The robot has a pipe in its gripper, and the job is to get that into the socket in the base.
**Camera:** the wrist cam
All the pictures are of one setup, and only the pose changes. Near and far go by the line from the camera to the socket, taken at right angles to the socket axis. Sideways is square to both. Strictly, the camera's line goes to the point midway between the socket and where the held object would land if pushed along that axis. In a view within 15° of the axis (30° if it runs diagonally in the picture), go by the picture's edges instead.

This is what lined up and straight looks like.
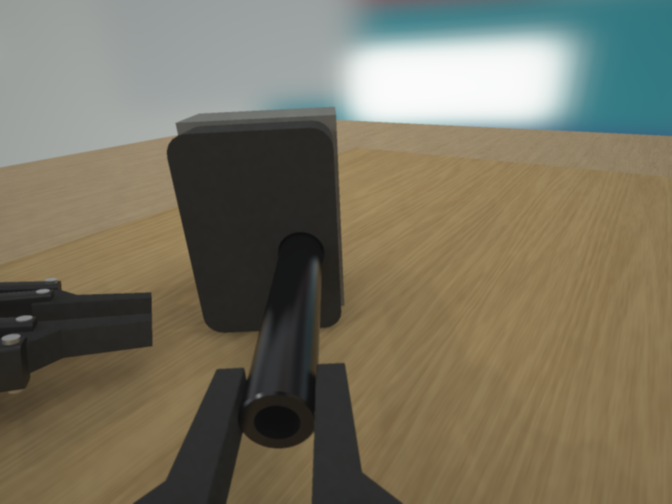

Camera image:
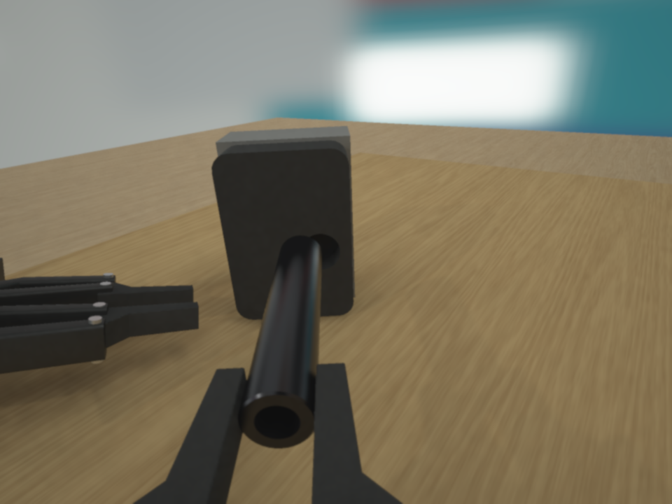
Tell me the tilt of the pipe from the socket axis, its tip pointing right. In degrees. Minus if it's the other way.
0
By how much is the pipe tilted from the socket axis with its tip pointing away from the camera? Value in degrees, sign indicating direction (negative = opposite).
0
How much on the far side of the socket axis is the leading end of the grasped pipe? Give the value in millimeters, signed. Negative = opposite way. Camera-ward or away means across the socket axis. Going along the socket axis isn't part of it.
-12.2
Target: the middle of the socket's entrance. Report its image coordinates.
(320, 252)
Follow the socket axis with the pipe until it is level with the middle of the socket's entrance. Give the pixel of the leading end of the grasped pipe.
(304, 228)

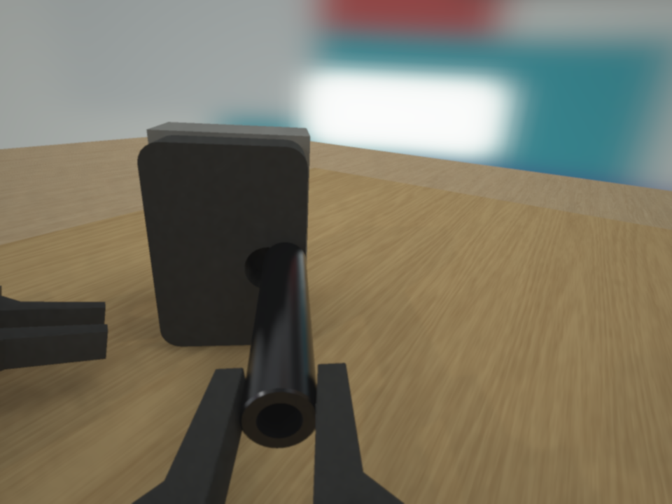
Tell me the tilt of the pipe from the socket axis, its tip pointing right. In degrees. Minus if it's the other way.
1
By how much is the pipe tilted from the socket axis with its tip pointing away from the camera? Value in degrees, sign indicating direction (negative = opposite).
0
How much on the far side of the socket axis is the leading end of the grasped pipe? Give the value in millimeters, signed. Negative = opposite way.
-3.9
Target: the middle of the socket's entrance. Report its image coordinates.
(268, 268)
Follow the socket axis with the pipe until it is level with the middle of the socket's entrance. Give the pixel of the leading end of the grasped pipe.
(285, 261)

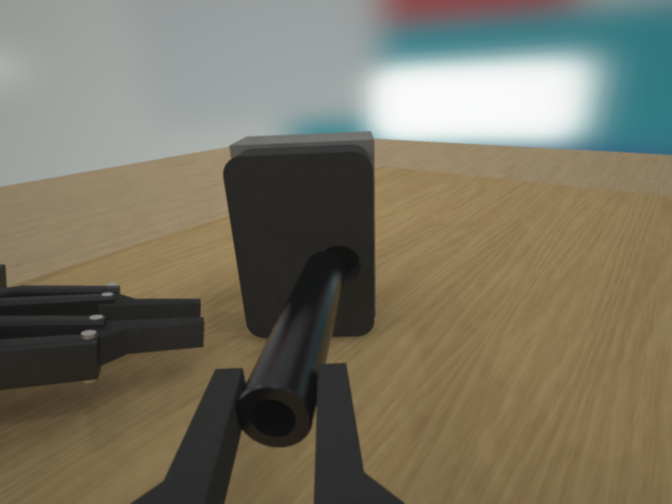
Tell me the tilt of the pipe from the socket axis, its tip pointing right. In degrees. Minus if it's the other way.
5
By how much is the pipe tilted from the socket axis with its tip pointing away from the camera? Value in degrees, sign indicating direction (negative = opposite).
3
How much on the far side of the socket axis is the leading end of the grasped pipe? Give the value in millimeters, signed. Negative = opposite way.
-2.9
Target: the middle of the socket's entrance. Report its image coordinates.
(339, 265)
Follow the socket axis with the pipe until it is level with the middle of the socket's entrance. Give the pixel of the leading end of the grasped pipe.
(326, 258)

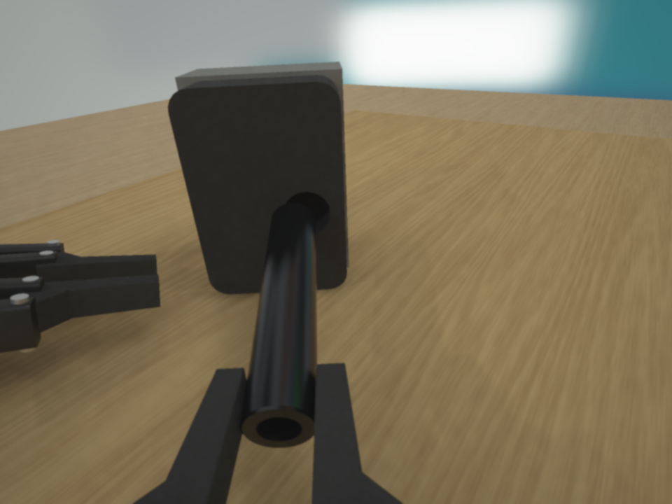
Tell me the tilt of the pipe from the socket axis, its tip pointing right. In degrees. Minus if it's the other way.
-2
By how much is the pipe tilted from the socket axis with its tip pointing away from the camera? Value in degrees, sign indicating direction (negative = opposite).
-7
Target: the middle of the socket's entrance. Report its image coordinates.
(307, 214)
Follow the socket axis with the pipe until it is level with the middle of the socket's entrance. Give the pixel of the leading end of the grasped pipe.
(294, 213)

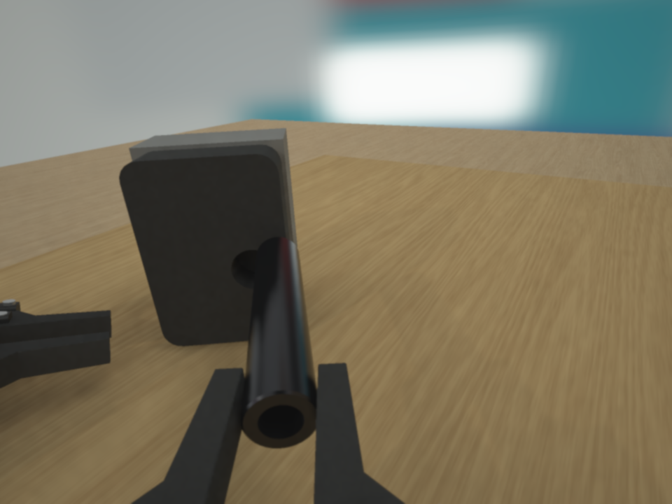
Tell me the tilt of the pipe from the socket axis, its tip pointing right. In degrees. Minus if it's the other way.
-4
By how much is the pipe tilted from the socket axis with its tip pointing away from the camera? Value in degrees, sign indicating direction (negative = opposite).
1
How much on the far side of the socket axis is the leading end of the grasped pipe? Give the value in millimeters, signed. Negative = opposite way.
-13.0
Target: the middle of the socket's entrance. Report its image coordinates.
(253, 269)
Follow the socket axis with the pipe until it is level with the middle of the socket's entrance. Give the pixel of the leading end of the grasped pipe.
(279, 247)

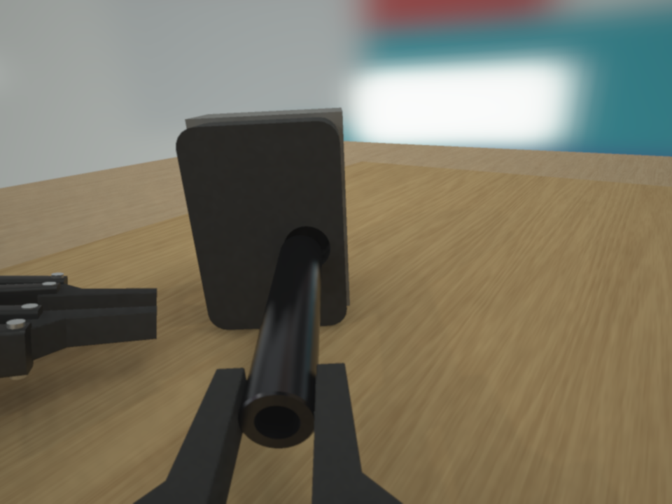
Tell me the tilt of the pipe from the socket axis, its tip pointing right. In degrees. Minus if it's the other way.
-1
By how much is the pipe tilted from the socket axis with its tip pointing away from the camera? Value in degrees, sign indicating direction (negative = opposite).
-3
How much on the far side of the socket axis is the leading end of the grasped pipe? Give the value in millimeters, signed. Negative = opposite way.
2.6
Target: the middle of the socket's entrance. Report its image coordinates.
(307, 248)
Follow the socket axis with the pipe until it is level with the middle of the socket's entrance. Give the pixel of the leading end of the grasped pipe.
(301, 253)

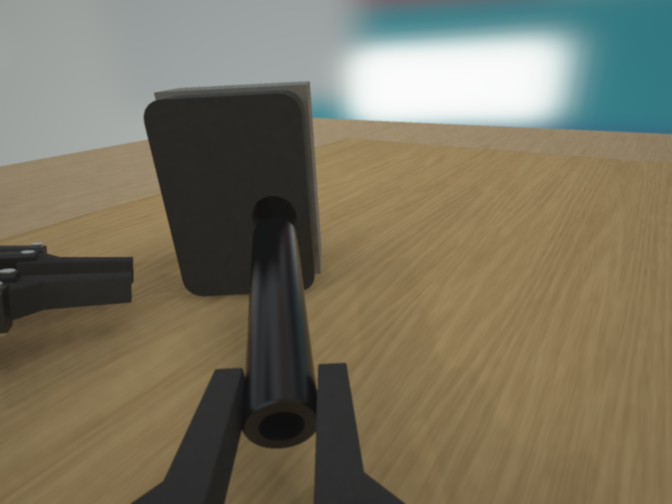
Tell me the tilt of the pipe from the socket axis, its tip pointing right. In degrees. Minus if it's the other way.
-9
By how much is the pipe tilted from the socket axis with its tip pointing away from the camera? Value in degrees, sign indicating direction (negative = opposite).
-4
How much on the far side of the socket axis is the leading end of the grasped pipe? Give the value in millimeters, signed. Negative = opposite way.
1.3
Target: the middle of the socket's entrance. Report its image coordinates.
(274, 217)
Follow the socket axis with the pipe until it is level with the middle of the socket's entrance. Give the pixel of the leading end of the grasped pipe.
(279, 221)
